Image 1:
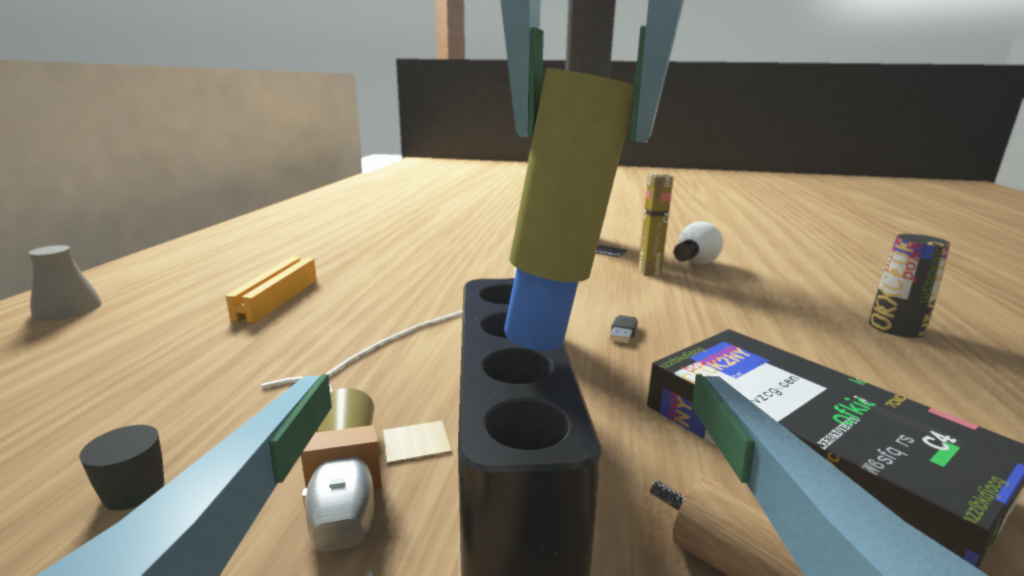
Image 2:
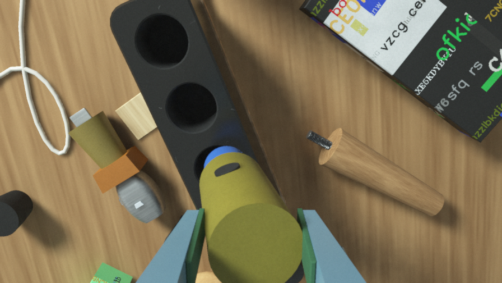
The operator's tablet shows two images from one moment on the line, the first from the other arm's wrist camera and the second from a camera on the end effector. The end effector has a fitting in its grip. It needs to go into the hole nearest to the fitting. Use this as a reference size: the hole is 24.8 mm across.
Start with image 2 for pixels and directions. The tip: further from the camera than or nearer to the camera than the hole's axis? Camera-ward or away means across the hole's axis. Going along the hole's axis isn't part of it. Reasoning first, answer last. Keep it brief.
Image 2: tip at (226, 167), hole at (218, 169)
Image 1: tip at (533, 336), hole at (517, 364)
Let g be the gap along the axis, d the offset away from image 2's camera, and s the offset to the right in image 2
s ≈ 3.4 mm
In image 2 it looks -1.7 mm out along the axis: 0.35 g + 0.94 d - 0.02 s = -1.7
In image 1 it looks 10.1 mm out along the axis: 0.87 g - 0.43 d - 0.23 s = 10.1
Solving: g = 9.8 mm, d = -5.4 mm
So: nearer
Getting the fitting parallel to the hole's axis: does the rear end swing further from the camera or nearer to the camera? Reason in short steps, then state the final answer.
Tip at (226, 167)
50 mm back along its center line: (239, 203)
If it were straight, that would be at (218, 212)
The difference has a component of 12.1 px nearer to the camera
At about 2.44 px/mm, that's 12.1 / 2.44 = 5.0 mm
Its rear end leans asin(5.0 / 50) = 6° that way, so its tip points further from the camera
So: further
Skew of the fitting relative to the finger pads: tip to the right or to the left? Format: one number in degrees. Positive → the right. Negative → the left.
-9
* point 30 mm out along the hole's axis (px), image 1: (519, 286)
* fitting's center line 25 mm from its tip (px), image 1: (548, 271)
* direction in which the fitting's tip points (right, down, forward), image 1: [-0.19, 0.92, 0.34]
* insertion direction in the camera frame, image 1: [-0.02, 0.93, 0.36]
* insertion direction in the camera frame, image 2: [0.00, -0.28, 0.96]
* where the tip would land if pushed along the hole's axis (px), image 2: (227, 160)
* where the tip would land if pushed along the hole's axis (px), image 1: (532, 360)
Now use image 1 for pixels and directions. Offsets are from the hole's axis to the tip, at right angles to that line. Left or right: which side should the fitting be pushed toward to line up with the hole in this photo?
left
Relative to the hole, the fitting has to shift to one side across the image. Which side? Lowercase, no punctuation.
left
